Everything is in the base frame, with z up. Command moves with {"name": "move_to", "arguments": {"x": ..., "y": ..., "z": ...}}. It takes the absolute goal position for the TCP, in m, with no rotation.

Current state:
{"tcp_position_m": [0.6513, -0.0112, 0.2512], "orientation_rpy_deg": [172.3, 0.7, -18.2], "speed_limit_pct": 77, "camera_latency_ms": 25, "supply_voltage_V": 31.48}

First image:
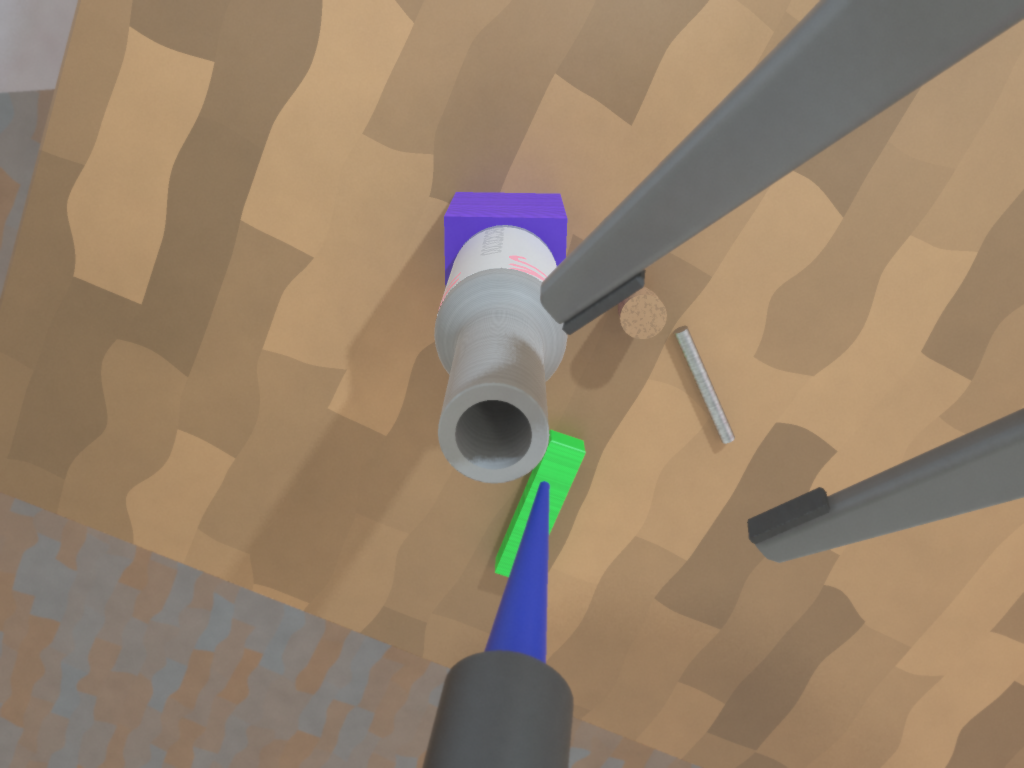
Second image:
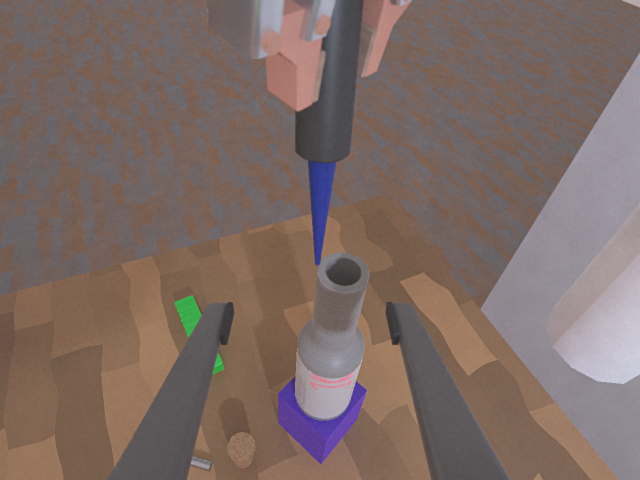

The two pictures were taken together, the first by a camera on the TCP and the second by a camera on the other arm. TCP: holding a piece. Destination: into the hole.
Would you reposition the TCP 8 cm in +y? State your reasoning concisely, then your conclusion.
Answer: Now at [0.6513, -0.0112, 0.2512]
Move by [0.0000, 0.0800, 0.0000]
x: 0.6513 + 0.0000 = 0.6513
y: -0.0112 + 0.0800 = 0.0688
z: 0.2512 + 0.0000 = 0.2512
Final answer: {"name": "move_to", "arguments": {"x": 0.6513, "y": 0.0688, "z": 0.2512}}
